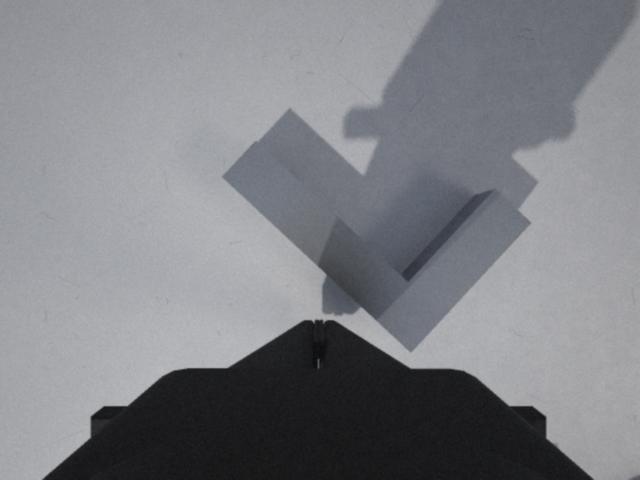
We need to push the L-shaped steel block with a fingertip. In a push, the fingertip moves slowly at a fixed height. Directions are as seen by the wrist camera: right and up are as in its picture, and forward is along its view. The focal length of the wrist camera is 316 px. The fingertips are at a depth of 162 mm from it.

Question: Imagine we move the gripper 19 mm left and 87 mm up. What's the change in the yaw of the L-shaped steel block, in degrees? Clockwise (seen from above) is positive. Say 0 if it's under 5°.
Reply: 22
